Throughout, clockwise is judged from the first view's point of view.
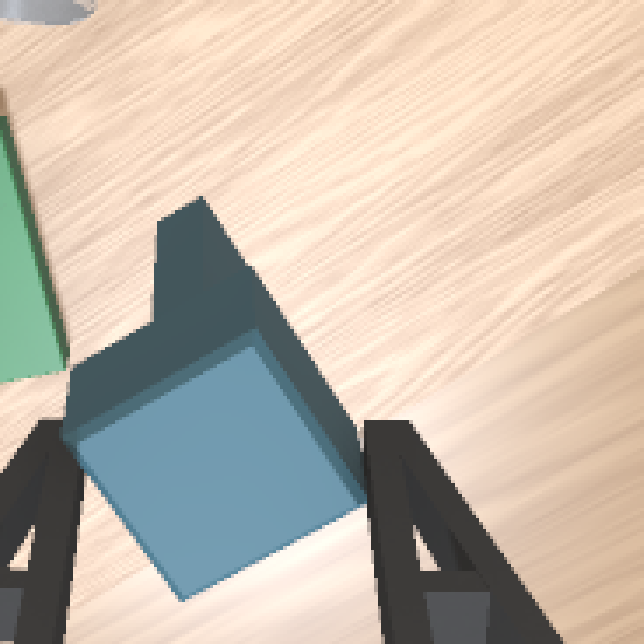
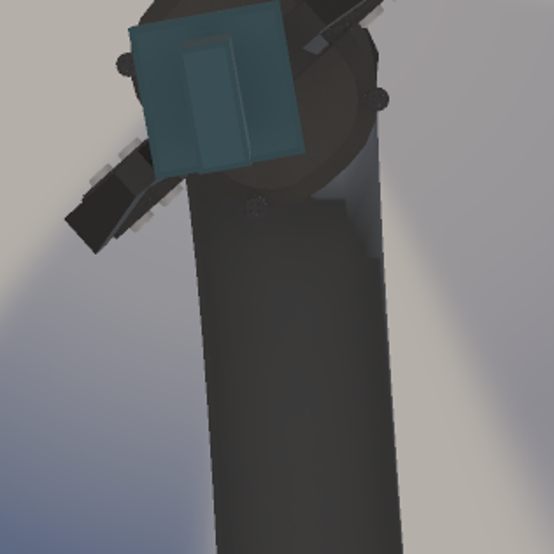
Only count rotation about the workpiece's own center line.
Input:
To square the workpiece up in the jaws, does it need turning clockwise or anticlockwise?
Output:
Clockwise
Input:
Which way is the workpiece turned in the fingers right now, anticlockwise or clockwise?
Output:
Anticlockwise
